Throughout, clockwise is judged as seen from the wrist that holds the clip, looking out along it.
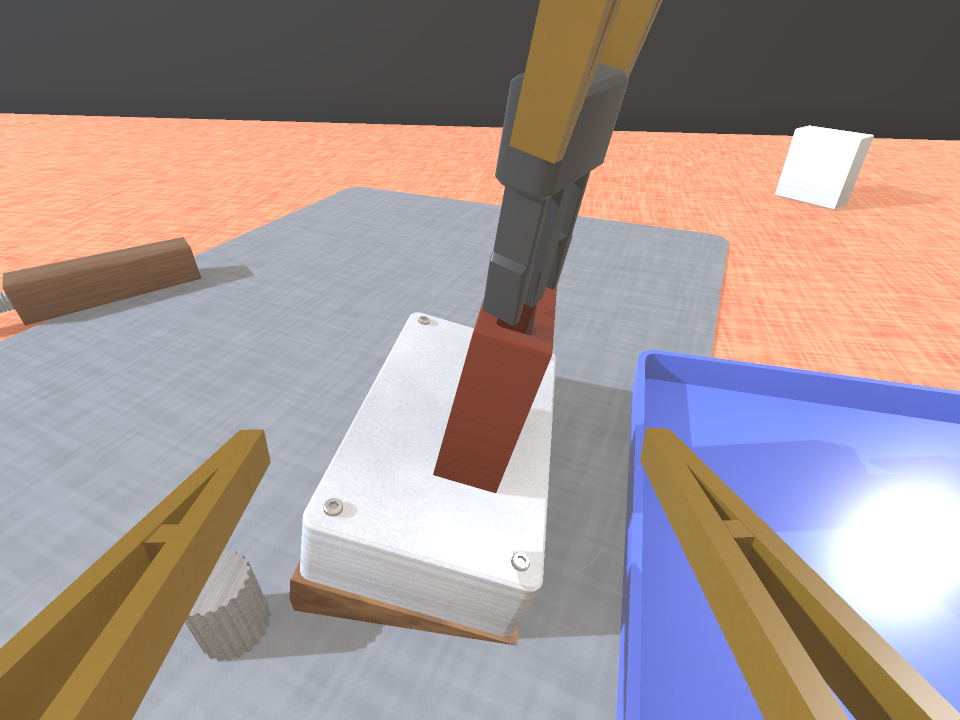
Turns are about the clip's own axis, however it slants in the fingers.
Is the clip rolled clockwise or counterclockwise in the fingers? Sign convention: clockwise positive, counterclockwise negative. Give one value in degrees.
8.7
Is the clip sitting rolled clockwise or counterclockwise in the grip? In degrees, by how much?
clockwise, 8.7 deg
